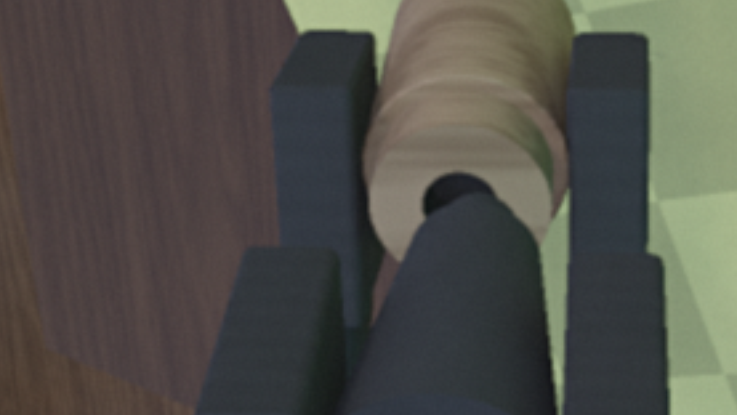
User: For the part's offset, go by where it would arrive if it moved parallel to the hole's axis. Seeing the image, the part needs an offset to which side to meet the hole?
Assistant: The left
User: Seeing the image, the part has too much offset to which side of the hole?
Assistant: The right
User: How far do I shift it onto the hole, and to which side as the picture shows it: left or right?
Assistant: 2.1 mm to the left
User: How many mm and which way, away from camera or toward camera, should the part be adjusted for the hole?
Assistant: 1.7 mm away from the camera.
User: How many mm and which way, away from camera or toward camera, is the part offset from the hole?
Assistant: 1.7 mm toward the camera.
